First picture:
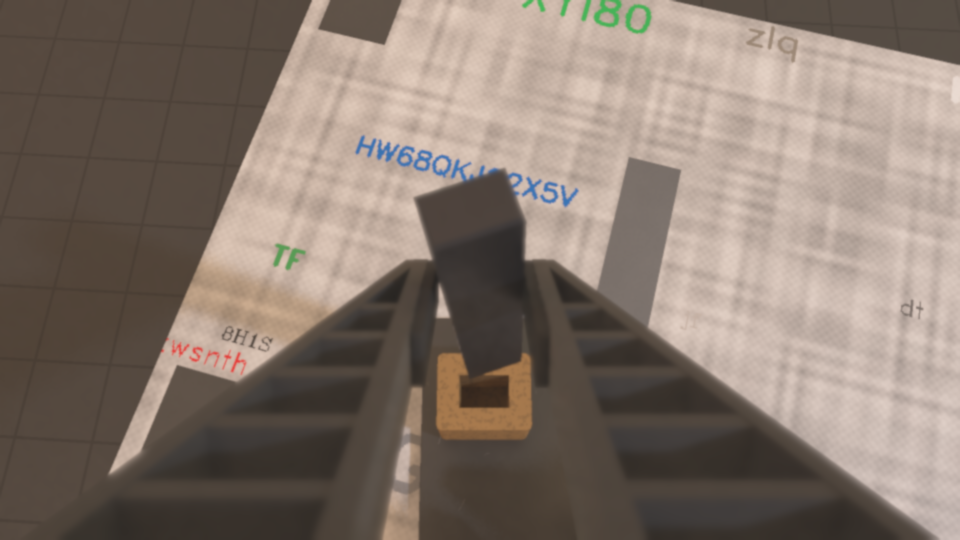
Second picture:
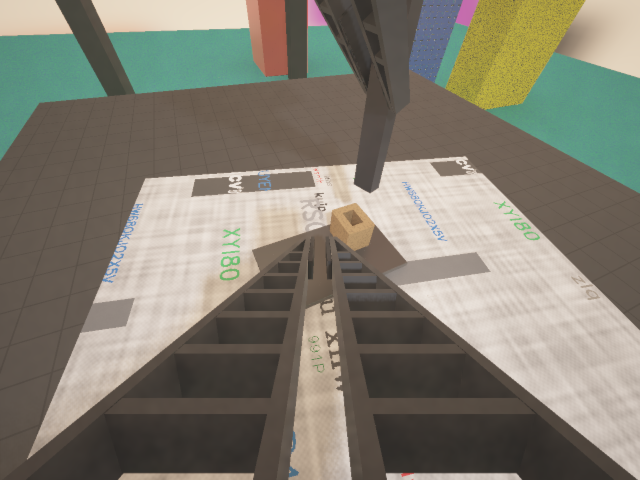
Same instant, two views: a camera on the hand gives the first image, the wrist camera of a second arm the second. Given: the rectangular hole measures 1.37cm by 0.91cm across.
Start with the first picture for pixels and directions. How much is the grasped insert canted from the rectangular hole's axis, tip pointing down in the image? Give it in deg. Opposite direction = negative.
0
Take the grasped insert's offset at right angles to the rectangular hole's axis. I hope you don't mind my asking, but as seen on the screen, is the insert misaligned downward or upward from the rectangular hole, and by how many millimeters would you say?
Upward, 4 mm
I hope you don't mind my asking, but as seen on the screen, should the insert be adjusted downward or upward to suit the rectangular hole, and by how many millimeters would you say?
Downward, 4 mm
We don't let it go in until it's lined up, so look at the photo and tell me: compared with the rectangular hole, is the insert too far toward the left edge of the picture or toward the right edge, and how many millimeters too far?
Toward the right edge, 1 mm
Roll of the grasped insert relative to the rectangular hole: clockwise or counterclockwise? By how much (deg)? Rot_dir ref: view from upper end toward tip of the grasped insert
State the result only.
Counterclockwise, 19°
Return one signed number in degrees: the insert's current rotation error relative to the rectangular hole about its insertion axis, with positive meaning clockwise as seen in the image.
-19
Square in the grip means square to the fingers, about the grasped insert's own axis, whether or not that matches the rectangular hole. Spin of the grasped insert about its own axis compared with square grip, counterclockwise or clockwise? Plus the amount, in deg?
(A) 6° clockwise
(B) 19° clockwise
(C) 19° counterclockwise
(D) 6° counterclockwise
C
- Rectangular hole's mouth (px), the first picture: (484, 391)
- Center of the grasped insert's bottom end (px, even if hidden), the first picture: (489, 354)
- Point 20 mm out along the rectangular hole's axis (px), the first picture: (484, 376)
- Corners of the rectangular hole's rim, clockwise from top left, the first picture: (459, 374), (508, 374), (509, 407), (458, 407)
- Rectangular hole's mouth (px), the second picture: (352, 217)
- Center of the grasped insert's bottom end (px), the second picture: (365, 186)
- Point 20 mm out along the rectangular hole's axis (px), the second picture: (357, 195)
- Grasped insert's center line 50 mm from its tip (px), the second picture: (382, 99)
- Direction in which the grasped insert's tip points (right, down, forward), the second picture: [-0.03, 0.68, 0.73]
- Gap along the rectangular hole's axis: 26 mm
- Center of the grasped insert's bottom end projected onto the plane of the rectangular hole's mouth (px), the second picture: (358, 217)
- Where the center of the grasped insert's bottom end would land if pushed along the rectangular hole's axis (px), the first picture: (488, 375)
